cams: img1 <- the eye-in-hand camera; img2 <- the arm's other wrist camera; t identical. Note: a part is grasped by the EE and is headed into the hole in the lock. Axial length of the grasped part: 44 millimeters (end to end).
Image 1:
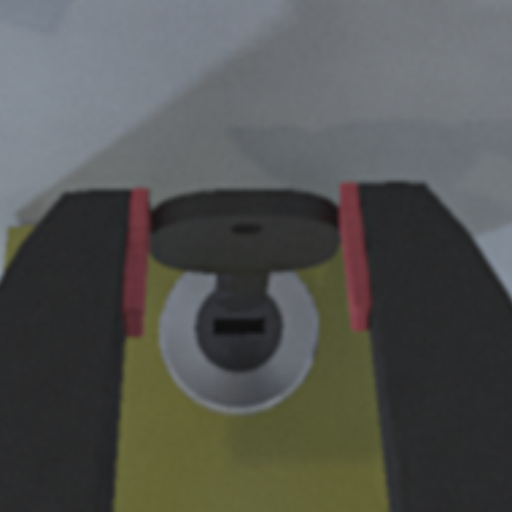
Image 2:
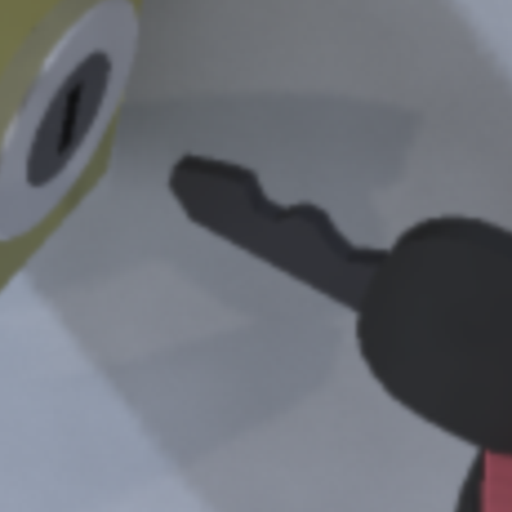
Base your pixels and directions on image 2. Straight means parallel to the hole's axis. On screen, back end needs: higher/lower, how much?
Higher, 4°
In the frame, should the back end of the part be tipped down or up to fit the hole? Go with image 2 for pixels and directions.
up
